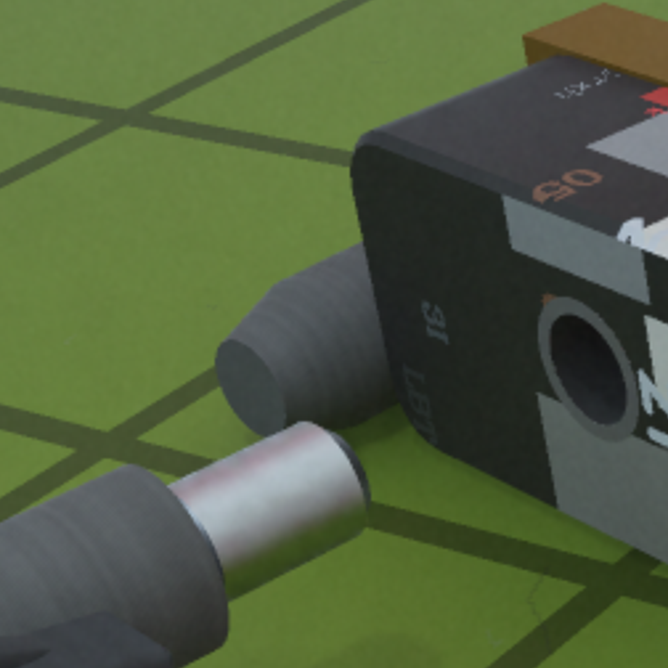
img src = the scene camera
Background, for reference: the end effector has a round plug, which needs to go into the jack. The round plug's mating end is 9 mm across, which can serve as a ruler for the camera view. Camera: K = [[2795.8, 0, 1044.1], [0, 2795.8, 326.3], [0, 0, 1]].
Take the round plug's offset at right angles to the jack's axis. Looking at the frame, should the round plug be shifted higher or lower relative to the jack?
Lower
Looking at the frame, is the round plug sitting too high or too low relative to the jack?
Too high
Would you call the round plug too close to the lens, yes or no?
Yes
